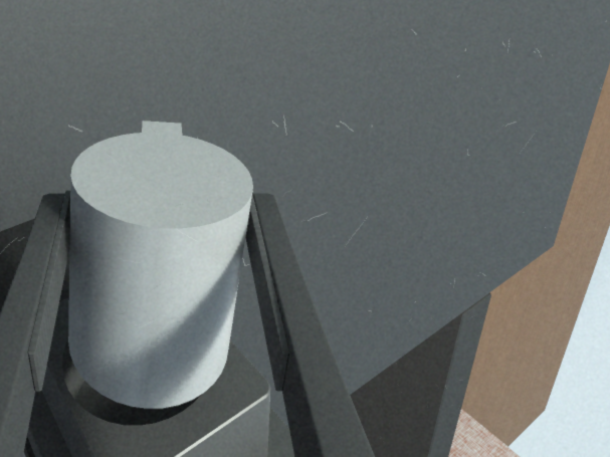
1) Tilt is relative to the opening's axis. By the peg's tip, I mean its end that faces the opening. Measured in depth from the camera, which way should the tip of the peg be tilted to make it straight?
Away from the camera
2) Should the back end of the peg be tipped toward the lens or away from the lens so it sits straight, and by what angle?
Toward the lens, 2°
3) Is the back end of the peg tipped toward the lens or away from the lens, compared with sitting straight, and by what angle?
Away from the lens, 2°
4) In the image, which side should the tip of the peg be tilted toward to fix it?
Right
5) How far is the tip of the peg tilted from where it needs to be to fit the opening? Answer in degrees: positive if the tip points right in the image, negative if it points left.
-7°
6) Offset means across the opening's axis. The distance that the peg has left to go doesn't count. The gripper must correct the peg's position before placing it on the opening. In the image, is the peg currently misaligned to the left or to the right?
To the right
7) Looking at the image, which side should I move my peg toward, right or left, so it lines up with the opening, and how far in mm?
Left, 3 mm
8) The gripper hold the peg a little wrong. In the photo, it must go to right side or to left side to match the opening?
Left side
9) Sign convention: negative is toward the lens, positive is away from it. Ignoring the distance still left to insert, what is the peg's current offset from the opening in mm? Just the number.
-7
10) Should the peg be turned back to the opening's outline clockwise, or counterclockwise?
counterclockwise
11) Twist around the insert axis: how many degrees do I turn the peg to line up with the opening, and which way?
32°, counterclockwise
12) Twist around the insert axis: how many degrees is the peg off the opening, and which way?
32°, clockwise
